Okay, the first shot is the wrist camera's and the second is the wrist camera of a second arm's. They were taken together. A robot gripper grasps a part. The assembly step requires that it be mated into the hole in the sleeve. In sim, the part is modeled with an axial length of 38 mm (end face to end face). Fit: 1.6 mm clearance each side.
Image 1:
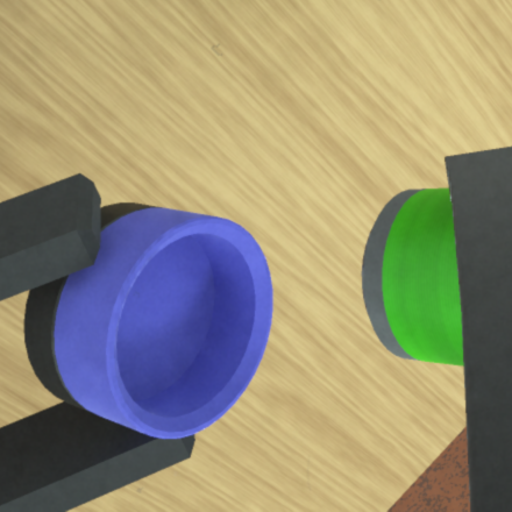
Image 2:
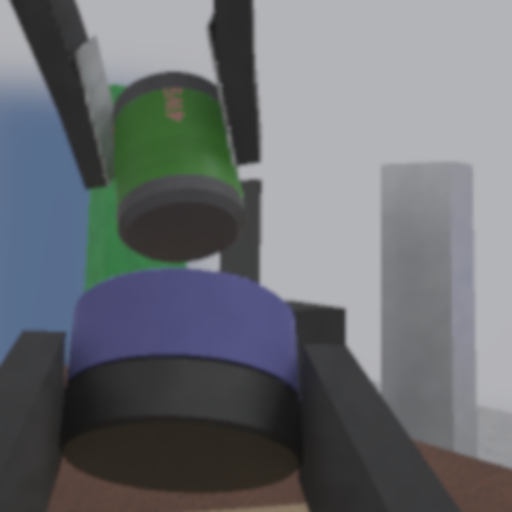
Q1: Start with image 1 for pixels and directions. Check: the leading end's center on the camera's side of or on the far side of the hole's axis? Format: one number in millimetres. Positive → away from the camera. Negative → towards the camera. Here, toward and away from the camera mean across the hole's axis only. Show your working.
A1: Image 1: leading end at (405, 272), hole at (199, 325)
Image 2: leading end at (182, 234), hole at (182, 319)
Let g be the gap along the axis, d the offset away from image 1's camera, and s the offset downward in image 1
s ≈ -16.7 mm
In image 1 it looks 31.2 mm out along the axis: 0.71 g + 0.7 d + 0.05 s = 31.2
In image 2 it looks 18.3 mm out along the axis: 0.91 g - 0.28 d + 0.3 s = 18.3
Solving: g = 30.3 mm, d = 15.1 mm
Answer: 15.1

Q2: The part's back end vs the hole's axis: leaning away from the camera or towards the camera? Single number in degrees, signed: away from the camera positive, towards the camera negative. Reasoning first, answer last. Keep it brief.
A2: Leading end at (405, 272)
10 mm back along its center line: (454, 274)
If it were straight, that would be at (454, 281)
The difference has a component of 1.6 px towards the camera
At about 3.02 px/mm, that's 1.6 / 3.02 = 0.5 mm
Its back end leans asin(0.5 / 10) = 3° that way, so its leading end points away from the camera
Answer: -3

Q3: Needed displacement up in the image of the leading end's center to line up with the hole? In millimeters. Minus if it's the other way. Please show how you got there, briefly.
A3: Leading end at (405, 272), hole at (199, 325)
Gap along the axis ≈ 30.4 mm
Pushed straight in, it lands at (277, 247)
Its miss has a component of 93.0 px up in the image
Scale that way ≈ 5.56 px/mm
Offset = 93.0 / 5.56 = 16.7 mm
Answer: -16.7

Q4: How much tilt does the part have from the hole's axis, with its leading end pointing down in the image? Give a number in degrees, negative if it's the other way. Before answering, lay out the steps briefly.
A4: Leading end at (405, 272)
10 mm back along its center line: (454, 274)
If it were straight, that would be at (454, 281)
The difference has a component of 6.3 px up in the image
At about 6.05 px/mm, that's 6.3 / 6.05 = 1.0 mm
Its back end leans asin(1.0 / 10) = 6° that way, so its leading end points down in the image
Answer: 6

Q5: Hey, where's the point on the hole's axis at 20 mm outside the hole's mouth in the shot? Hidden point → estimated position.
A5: (283, 349)

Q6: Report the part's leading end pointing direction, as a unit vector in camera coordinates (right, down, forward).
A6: [-0.80, 0.08, 0.59]

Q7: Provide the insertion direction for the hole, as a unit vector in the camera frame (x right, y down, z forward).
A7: [-0.82, -0.04, 0.58]

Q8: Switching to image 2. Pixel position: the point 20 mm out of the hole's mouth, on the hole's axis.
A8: (185, 221)

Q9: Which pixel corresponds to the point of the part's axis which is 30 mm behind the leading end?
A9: (171, 130)

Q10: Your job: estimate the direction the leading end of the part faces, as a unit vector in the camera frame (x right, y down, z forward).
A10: [0.05, 0.75, -0.66]

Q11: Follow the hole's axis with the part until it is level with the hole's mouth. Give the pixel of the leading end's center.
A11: (178, 367)
